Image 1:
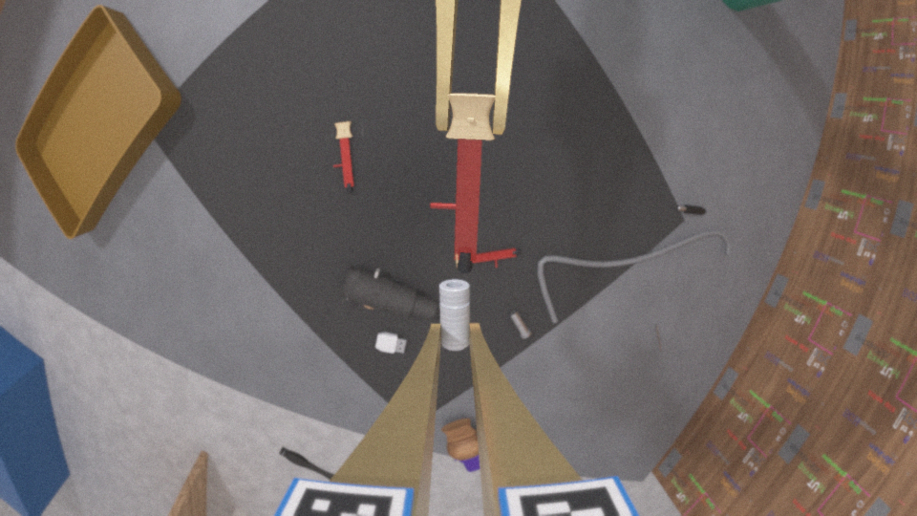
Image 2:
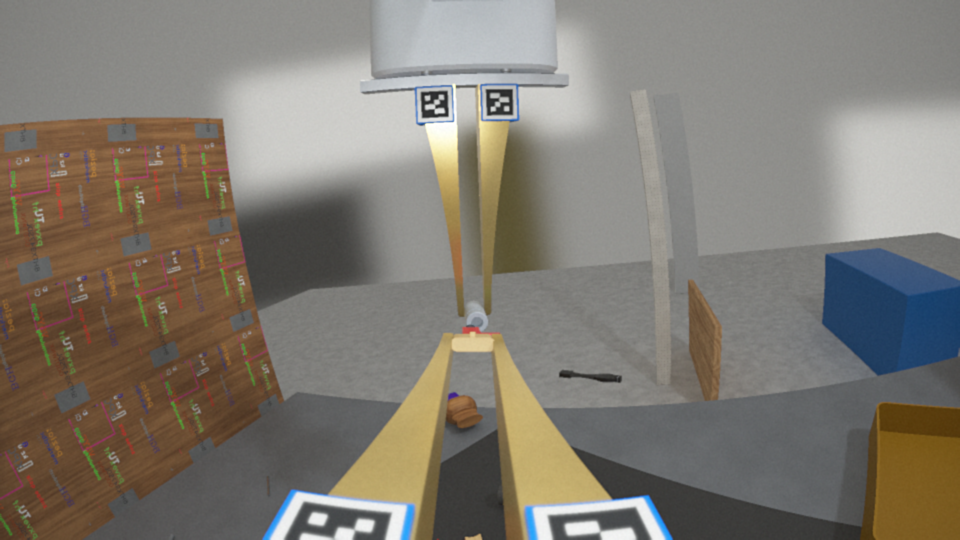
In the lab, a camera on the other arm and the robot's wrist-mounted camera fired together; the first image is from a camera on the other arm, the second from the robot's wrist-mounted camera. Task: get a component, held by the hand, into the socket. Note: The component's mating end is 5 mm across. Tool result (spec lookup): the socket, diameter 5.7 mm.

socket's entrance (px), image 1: (454, 284)
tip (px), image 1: (464, 269)
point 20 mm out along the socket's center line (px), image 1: (453, 227)
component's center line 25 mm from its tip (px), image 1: (467, 202)
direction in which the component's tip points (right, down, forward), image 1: [-0.02, 0.86, 0.50]
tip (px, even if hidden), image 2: (470, 329)
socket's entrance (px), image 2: (477, 322)
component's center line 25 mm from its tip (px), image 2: (471, 334)
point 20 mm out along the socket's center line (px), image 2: (480, 336)
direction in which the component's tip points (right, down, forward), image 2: [-0.03, 0.07, 1.00]
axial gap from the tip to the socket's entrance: 5 mm
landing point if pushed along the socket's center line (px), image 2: (469, 326)
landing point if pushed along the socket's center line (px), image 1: (464, 282)
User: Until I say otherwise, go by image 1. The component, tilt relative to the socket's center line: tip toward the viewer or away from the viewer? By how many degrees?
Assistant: 13° away
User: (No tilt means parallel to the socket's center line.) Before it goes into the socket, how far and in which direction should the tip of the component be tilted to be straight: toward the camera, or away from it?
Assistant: 13° toward the camera
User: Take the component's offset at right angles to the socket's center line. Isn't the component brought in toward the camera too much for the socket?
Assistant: No
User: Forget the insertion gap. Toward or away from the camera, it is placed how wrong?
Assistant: Too far away from the camera
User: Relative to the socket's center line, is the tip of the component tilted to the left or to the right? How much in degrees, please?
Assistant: 2° left
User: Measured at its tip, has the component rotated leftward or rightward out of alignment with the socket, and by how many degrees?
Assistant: Leftward, 2°
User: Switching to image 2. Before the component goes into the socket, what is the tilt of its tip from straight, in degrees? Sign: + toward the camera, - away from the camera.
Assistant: -13°
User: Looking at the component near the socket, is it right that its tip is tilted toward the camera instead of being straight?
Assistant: No
